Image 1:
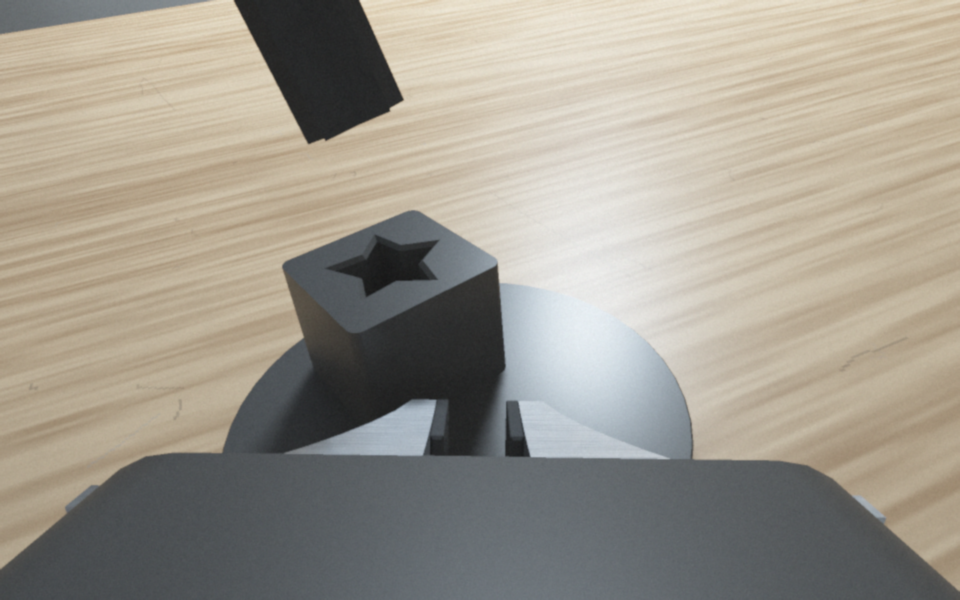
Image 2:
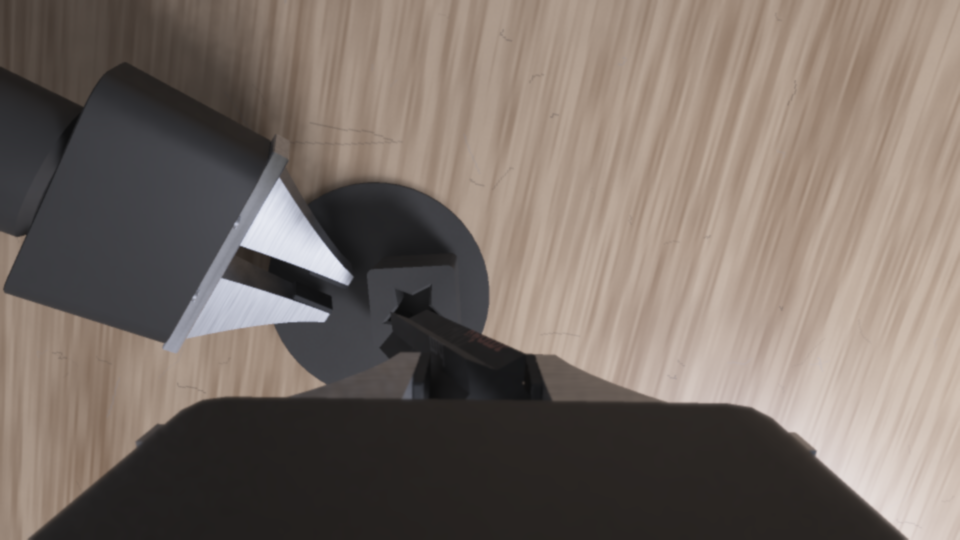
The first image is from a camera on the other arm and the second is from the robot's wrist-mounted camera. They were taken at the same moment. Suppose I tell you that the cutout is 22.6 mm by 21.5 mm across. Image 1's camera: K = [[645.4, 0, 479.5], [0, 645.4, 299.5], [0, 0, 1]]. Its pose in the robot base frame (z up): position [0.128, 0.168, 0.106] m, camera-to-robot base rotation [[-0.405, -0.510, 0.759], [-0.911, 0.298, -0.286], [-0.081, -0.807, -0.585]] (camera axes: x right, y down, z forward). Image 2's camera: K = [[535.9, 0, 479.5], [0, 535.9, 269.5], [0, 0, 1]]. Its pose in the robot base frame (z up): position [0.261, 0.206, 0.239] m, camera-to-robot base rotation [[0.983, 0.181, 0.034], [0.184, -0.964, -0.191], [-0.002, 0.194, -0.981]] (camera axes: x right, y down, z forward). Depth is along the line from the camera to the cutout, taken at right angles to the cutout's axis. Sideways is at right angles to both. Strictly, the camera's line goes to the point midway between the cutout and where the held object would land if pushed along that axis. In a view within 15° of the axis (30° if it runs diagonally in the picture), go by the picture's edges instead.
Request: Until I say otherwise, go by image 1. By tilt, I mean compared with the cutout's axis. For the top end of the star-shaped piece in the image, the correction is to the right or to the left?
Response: right
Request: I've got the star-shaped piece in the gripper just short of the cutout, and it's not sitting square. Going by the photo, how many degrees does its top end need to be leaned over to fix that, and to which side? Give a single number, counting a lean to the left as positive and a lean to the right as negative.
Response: -15°
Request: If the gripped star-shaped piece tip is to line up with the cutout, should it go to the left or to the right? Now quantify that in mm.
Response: 0.6 mm right
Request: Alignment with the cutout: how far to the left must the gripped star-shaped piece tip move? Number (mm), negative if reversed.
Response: -0.6
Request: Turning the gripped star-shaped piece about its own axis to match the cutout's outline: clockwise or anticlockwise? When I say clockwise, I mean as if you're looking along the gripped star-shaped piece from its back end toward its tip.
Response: Anticlockwise
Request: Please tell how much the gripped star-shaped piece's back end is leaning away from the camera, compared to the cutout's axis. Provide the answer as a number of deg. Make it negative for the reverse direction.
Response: 16
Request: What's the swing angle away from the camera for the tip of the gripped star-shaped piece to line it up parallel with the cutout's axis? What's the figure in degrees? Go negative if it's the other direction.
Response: 16
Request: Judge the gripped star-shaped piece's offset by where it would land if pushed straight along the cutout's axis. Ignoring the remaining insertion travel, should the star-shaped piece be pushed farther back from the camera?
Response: No.
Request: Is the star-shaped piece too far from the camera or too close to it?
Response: Too far from the camera, by 2.1 mm.
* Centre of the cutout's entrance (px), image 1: [387, 263]
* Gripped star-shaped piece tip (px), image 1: [356, 123]
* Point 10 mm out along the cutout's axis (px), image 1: [379, 222]
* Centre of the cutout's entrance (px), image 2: [413, 311]
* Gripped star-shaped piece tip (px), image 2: [409, 335]
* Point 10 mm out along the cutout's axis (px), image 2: [410, 318]
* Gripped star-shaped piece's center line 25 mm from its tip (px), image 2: [426, 348]
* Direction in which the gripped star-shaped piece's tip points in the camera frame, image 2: [-0.34, -0.04, 0.94]
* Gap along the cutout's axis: 30.5 mm
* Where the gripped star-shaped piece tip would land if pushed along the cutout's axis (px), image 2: [419, 311]
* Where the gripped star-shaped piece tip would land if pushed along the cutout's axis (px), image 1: [383, 258]
